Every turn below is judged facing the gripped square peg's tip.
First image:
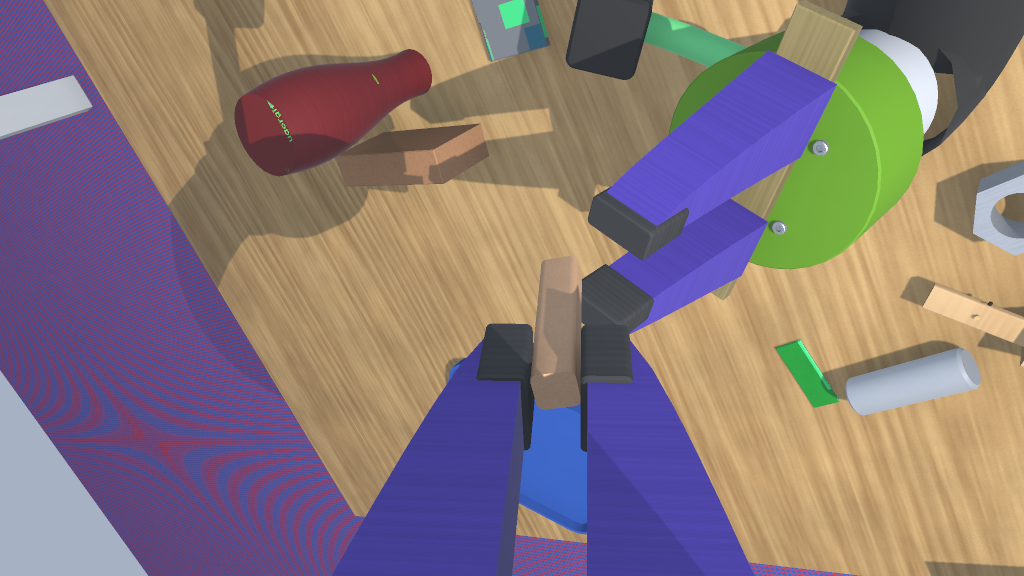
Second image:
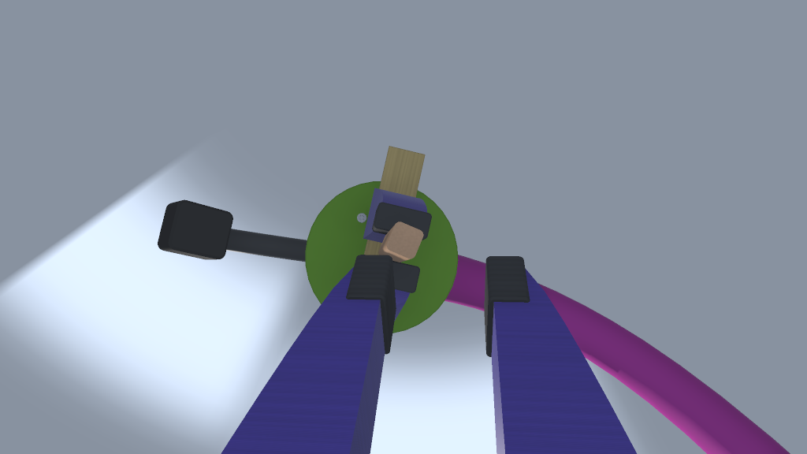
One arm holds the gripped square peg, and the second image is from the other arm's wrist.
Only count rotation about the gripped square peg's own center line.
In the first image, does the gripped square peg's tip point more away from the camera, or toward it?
Away
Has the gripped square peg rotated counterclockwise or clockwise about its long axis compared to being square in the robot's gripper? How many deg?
Clockwise, 10°
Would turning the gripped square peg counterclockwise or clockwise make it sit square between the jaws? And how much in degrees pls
Counterclockwise, 10°
